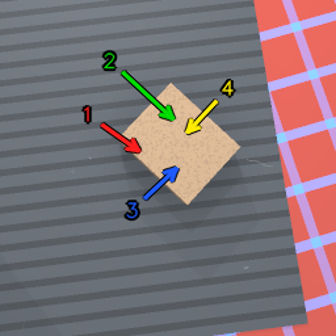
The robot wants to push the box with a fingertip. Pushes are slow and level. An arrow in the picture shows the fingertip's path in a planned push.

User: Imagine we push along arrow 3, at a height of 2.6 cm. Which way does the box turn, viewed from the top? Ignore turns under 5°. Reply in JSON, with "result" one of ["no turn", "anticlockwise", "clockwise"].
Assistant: {"result": "anticlockwise"}
